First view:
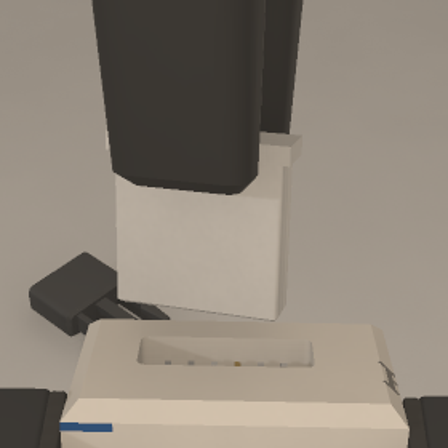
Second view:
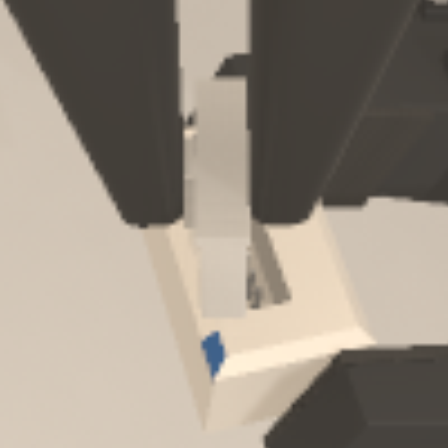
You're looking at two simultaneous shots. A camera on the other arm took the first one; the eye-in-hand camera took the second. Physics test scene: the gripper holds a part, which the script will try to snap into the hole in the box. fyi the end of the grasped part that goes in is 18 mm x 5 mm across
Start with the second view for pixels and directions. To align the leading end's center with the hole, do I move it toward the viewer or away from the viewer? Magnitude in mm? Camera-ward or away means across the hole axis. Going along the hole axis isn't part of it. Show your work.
The second view: leading end at (222, 248), hole at (244, 237)
The first view: leading end at (201, 303), hole at (226, 351)
Let g be the gap along the axis, d the offset away from the second view's camera, and s the offset to the right in the second view
s ≈ -2.3 mm
In the second view it looks -1.6 mm out along the axis: 0.54 g + 0.84 d + 0.01 s = -1.6
In the first view it looks 5.2 mm out along the axis: 0.85 g - 0.23 d - 0.47 s = 5.2
Solving: g = 3.7 mm, d = -4.3 mm
Answer: 4.3 mm away

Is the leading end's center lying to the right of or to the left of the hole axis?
Left

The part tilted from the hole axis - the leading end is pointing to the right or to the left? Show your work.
Leading end at (222, 248)
10 mm back along its center line: (221, 201)
If it were straight, that would be at (230, 199)
The difference has a component of 8.4 px to the left
At about 9.31 px/mm, that's 8.4 / 9.31 = 0.9 mm
Its rear end leans asin(0.9 / 10) = 5° that way, so its leading end points to the right
Answer: Right

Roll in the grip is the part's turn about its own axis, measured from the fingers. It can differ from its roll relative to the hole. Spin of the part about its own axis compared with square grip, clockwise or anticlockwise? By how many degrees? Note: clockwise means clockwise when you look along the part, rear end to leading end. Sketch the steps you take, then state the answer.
Across its leading end, its midline runs from (200, 248) to (244, 247)
Square in the fingers, that would run from (200, 248) to (244, 247)
So it's rolled about 0°
Answer: 0°

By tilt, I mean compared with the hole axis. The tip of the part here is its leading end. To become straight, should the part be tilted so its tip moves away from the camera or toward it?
It should be tilted so its tip moves toward the camera.

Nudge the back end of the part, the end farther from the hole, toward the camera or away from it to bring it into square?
Away from it

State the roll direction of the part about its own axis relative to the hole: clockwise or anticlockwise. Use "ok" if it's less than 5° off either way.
Clockwise
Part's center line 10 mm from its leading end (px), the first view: (202, 216)
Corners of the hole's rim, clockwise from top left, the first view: (141, 336), (311, 339), (315, 367), (136, 364)
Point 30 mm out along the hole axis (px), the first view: (230, 76)
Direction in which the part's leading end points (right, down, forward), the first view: [-0.03, 0.94, 0.33]
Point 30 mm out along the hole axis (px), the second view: (275, 79)
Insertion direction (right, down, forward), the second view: [-0.07, 0.57, 0.82]
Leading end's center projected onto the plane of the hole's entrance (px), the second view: (219, 264)
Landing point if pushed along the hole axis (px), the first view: (201, 332)

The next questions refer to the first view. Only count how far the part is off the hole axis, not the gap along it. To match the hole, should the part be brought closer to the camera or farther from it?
Closer

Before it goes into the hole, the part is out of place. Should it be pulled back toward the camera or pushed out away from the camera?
Pulled back

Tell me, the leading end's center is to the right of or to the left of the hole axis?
Left

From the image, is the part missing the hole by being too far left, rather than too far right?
Yes
